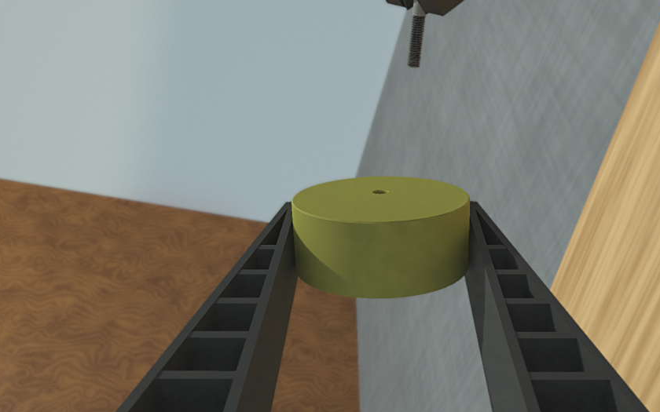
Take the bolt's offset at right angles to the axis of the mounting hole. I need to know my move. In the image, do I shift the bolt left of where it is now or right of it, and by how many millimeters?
Left of it, 7.4 mm

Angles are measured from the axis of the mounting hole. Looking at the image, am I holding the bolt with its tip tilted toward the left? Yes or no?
Yes

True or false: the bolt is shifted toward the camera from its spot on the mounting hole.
False

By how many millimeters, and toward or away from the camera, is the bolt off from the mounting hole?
2.7 mm away from the camera.

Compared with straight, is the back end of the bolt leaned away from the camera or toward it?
Toward the camera
